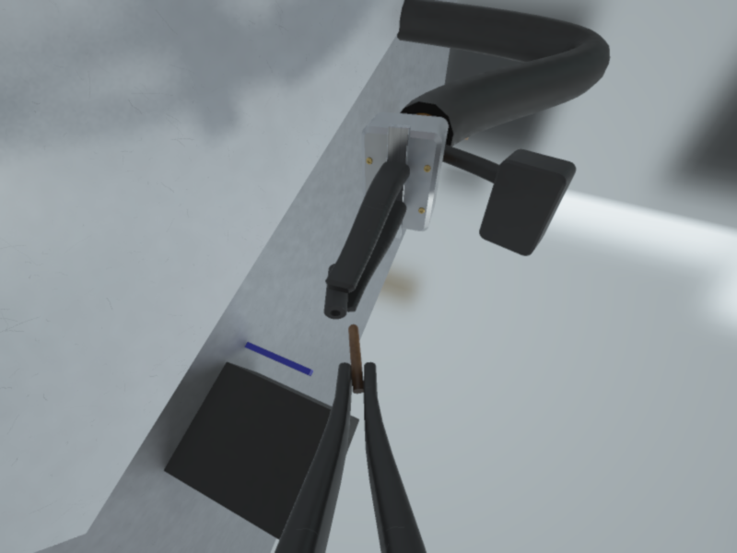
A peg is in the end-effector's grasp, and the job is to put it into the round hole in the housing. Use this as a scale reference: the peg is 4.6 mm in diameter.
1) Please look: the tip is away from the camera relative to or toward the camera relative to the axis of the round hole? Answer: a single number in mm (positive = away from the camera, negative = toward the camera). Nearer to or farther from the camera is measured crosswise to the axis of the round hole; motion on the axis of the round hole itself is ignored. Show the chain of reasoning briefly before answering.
Tip at (353, 325), round hole at (335, 313)
Gap along the axis ≈ 10.2 mm
Pushed straight in, it lands at (353, 306)
Its miss has a component of 7.5 px toward the camera
Scale that way ≈ 1.27 px/mm
Offset = 7.5 / 1.27 = 5.9 mm
Answer: -5.9

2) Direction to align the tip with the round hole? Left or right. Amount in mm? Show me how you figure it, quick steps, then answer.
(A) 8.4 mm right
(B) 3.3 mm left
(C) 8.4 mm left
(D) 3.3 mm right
Tip at (353, 325), round hole at (335, 313)
Gap along the axis ≈ 10.2 mm
Pushed straight in, it lands at (353, 306)
Its miss has a component of 17.8 px right
Scale that way ≈ 2.13 px/mm
Offset = 17.8 / 2.13 = 8.4 mm
Answer: C

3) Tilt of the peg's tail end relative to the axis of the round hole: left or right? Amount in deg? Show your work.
Tip at (353, 325)
20 mm back along its center line: (356, 367)
If it were straight, that would be at (351, 367)
The difference has a component of 4.7 px right
At about 2.52 px/mm, that's 4.7 / 2.52 = 1.9 mm
Its tail end leans asin(1.9 / 20) = 5° that way, so its tip points left
Answer: right, 5°

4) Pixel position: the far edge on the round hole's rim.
(335, 316)

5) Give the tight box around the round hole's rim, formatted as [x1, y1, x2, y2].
[330, 310, 340, 316]

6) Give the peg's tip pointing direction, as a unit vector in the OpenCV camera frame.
[-0.10, -0.74, 0.67]

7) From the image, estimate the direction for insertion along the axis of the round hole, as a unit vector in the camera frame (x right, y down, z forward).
[-0.01, -0.73, 0.68]
